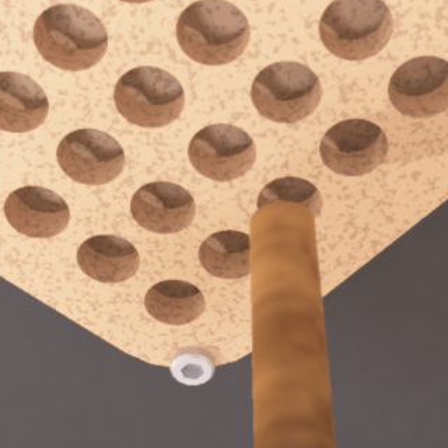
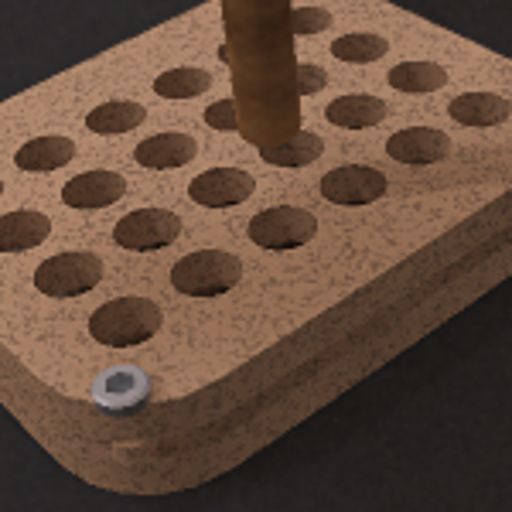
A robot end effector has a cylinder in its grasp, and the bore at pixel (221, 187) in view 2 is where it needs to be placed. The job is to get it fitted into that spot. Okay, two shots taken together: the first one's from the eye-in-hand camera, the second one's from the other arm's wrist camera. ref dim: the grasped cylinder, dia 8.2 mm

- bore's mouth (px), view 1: [222, 152]
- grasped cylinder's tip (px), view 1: [281, 221]
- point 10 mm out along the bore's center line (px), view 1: [219, 196]
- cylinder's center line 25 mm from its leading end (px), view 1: [292, 397]
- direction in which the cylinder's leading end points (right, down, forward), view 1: [-0.03, -0.68, 0.73]
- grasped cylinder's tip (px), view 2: [269, 126]
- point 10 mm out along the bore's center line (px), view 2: [213, 125]
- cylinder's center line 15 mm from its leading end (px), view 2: [259, 35]
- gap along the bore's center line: 11.6 mm
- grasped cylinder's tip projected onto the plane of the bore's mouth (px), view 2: [276, 199]
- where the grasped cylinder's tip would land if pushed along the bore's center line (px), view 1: [280, 169]
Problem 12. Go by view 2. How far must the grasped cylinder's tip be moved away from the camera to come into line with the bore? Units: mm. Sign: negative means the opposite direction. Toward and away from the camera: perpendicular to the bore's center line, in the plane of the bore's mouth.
4.2
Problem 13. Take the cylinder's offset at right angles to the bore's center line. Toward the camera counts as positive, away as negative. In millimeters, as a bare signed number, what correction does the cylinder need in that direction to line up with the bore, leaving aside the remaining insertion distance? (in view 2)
-4.2
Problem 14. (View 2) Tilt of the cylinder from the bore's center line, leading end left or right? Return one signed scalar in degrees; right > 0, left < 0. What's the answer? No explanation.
1
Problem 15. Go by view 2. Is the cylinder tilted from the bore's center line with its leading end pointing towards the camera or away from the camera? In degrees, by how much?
away, 10°
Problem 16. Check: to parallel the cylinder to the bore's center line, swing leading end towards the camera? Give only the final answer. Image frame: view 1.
no
